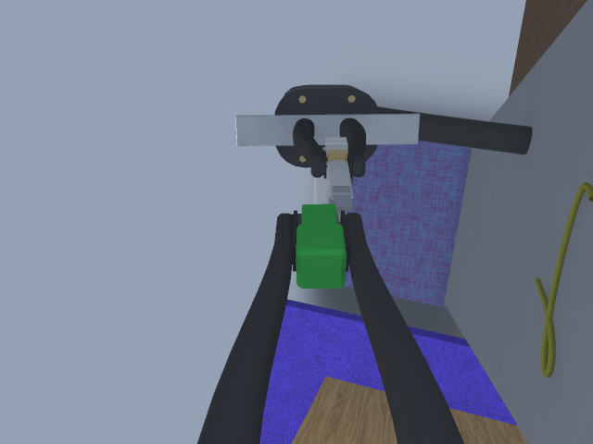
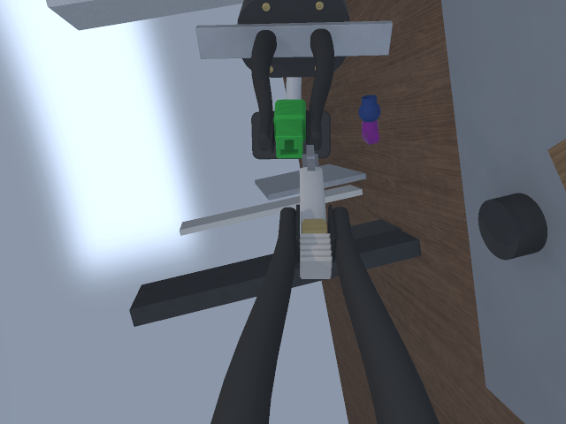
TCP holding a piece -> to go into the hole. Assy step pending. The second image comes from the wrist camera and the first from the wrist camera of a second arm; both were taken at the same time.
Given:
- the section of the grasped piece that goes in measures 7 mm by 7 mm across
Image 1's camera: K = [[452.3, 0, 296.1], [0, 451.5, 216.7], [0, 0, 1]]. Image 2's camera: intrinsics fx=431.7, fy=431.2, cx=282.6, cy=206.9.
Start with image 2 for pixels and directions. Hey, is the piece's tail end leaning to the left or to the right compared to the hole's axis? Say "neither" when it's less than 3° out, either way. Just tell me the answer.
neither

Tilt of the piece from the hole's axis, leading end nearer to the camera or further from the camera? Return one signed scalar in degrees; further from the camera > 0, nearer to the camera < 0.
0.0
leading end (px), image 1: (343, 214)
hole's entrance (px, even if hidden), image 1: (318, 218)
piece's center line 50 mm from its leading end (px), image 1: (337, 159)
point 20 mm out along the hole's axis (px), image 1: (317, 192)
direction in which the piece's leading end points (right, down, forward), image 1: [-0.03, 0.51, -0.86]
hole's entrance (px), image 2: (289, 147)
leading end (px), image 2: (310, 151)
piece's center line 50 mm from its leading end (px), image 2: (314, 232)
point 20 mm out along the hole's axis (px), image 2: (288, 175)
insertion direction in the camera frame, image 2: [0.03, -0.67, 0.74]
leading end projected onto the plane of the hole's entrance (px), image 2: (309, 147)
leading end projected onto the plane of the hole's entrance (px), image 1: (343, 218)

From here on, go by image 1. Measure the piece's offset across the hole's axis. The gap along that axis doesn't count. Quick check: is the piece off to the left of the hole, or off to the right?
It's off to the right.
